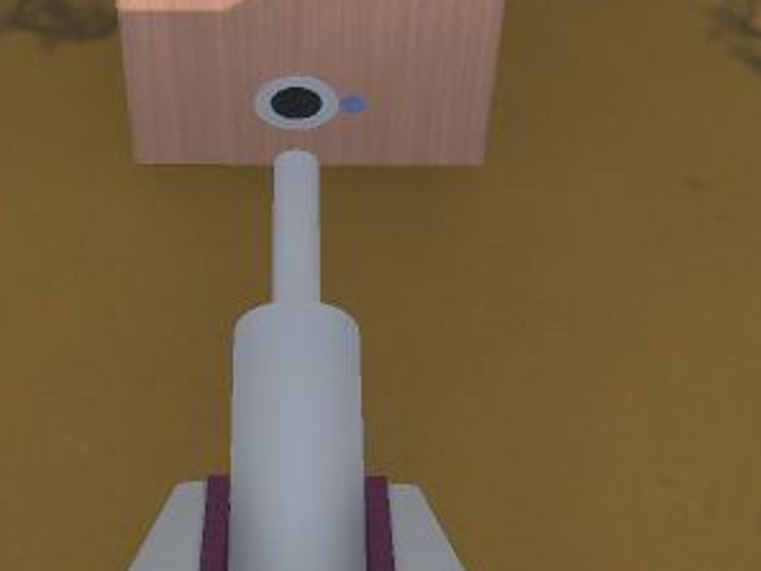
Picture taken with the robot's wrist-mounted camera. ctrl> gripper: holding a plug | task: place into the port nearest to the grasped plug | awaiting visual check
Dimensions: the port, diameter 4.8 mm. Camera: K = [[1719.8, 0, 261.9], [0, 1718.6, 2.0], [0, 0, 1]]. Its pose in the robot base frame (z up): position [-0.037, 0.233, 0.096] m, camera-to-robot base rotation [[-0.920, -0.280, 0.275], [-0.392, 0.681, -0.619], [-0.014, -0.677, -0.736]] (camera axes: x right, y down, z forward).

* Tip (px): (296, 158)
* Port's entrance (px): (296, 103)
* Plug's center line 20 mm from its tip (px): (296, 355)
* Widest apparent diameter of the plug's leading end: 31 px
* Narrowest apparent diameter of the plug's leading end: 19 px
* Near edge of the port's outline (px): (296, 86)
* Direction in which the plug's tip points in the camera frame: [0.01, -0.74, 0.67]
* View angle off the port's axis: 51°
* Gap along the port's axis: 6 mm
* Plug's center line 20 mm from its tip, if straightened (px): (296, 354)
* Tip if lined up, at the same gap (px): (296, 158)
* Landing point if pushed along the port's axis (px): (296, 102)

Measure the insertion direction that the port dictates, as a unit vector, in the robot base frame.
[0.38, -0.93, 0.00]

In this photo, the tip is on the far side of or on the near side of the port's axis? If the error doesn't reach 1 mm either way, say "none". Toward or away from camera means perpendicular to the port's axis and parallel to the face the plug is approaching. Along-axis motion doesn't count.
none

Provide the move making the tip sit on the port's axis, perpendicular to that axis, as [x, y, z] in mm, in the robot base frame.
[0.0, 0.0, -0.1]

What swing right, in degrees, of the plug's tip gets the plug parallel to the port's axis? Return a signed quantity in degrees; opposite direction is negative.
0
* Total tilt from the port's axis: 1°
